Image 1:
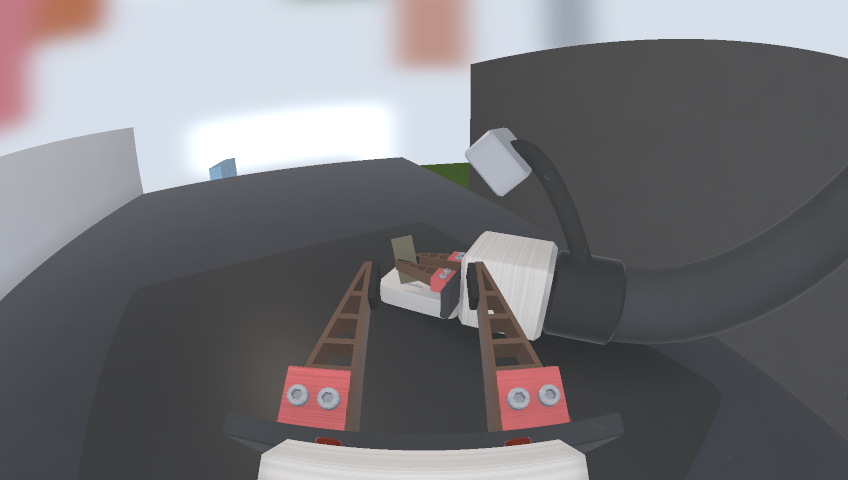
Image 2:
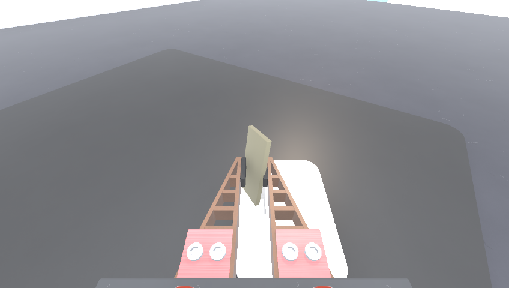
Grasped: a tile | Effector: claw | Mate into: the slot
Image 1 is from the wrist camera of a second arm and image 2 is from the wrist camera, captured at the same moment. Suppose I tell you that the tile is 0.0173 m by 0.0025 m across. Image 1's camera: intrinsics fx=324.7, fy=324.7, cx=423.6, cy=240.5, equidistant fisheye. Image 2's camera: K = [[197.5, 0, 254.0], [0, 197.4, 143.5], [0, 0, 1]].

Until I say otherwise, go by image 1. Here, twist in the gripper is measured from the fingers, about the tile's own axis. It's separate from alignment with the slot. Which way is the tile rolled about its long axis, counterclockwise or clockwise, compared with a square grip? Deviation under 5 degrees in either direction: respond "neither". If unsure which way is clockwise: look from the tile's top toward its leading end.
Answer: counterclockwise
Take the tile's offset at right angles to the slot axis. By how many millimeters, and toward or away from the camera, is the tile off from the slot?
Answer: 7 mm toward the camera.
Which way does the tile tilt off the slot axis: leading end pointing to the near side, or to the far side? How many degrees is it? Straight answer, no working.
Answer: near side, 14 degrees
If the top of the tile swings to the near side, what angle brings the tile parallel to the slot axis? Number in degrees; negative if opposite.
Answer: 14
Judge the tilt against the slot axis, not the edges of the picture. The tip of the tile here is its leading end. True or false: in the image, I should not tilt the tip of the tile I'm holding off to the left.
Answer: False
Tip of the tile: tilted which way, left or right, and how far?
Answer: 10° to the right
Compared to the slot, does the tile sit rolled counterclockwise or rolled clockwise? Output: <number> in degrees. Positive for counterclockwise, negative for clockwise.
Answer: 28
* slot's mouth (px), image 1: (413, 284)
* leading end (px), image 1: (410, 281)
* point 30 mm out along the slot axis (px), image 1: (412, 254)
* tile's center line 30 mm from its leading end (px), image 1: (403, 248)
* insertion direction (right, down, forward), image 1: [0.01, 0.92, 0.39]
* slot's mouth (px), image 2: (262, 198)
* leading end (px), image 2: (249, 194)
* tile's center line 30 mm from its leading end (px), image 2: (256, 149)
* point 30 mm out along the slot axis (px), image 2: (263, 166)
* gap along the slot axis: 7 mm
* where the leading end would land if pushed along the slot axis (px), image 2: (249, 201)
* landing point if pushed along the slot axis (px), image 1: (410, 288)
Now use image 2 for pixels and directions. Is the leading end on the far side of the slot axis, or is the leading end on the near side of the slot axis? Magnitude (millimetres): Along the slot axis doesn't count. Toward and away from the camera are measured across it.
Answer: near side, 2 mm
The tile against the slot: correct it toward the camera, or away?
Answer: away
